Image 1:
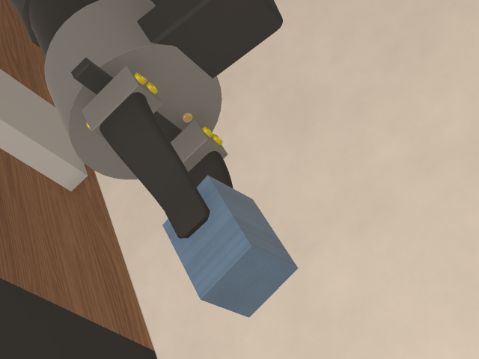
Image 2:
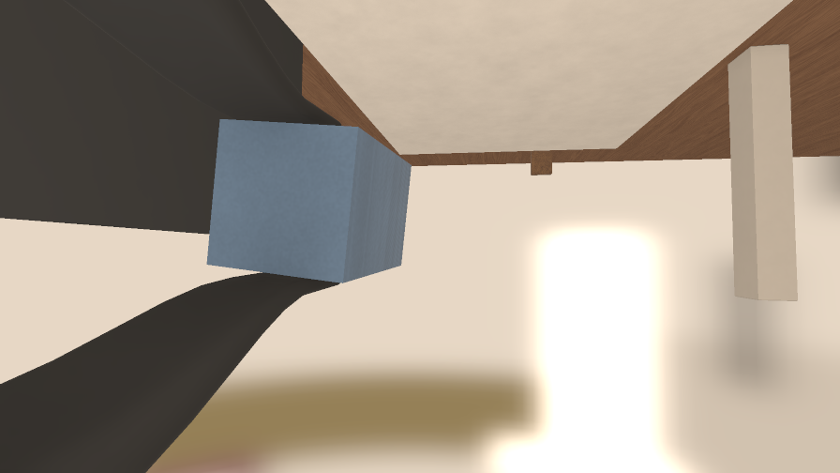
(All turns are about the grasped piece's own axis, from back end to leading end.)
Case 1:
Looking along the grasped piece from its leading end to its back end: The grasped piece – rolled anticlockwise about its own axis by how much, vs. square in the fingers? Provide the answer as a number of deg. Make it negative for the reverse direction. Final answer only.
6.0
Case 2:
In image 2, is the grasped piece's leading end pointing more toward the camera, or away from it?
Away
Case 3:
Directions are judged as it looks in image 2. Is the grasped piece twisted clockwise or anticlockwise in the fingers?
Clockwise
